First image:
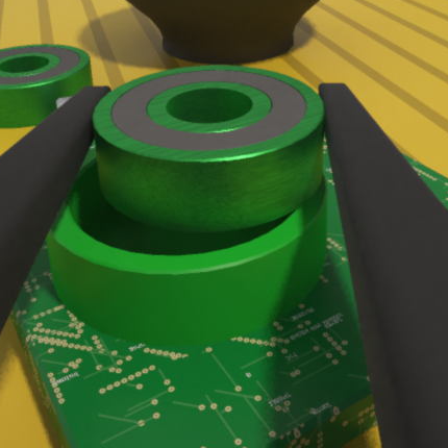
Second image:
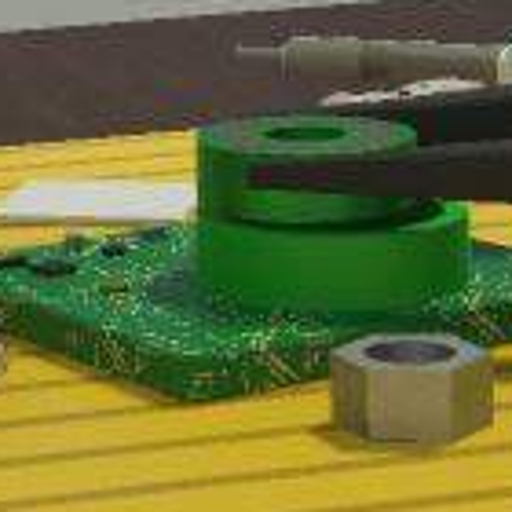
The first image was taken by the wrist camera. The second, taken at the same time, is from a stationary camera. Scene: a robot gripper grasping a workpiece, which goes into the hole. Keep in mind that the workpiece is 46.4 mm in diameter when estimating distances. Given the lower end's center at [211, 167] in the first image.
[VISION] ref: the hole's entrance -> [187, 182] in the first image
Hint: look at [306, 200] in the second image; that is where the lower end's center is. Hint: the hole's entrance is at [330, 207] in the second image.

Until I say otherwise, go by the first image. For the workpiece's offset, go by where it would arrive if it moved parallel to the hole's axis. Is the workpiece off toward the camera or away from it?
away
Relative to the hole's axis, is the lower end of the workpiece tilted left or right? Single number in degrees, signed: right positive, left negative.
0
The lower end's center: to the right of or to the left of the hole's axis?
Right
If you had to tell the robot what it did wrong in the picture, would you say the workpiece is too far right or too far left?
I'd say it's too far right.
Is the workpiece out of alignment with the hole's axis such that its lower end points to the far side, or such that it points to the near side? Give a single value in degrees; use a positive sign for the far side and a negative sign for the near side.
0
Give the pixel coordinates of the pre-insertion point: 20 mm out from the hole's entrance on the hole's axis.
[181, 91]
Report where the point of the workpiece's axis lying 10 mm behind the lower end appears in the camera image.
[210, 124]
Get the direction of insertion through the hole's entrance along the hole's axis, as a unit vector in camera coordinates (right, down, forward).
[0.02, 0.93, 0.36]
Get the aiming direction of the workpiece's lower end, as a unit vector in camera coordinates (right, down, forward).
[0.01, 0.93, 0.36]
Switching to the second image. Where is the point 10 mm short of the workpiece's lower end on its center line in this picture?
[305, 154]
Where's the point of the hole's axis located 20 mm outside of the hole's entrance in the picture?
[328, 114]
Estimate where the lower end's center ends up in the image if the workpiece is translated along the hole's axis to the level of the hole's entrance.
[306, 203]
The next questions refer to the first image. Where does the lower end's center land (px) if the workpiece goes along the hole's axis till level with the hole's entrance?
[212, 170]
